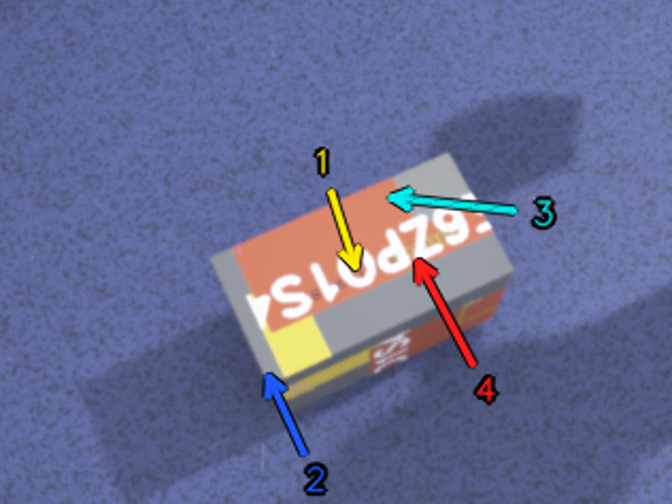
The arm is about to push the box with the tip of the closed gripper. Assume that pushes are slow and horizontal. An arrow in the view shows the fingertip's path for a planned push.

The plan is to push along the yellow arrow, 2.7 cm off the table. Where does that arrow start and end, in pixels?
From (331, 191) to (355, 266)

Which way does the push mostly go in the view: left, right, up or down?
down

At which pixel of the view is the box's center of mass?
(363, 290)

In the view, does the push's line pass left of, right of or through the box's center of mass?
Through it

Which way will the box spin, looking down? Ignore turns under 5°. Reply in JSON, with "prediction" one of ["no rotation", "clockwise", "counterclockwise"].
{"prediction": "no rotation"}
